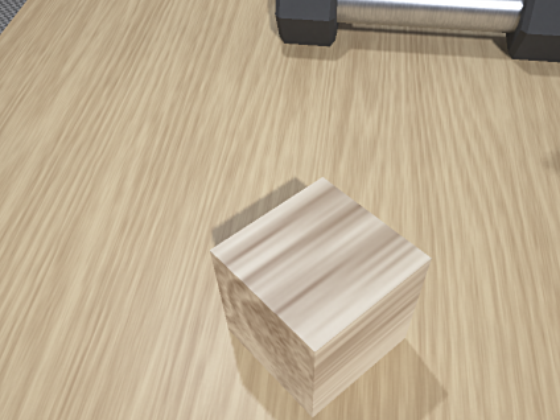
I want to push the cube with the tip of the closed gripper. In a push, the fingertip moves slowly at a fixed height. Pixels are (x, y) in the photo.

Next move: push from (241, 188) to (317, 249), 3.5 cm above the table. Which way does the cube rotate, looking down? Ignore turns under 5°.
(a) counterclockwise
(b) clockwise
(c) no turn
b
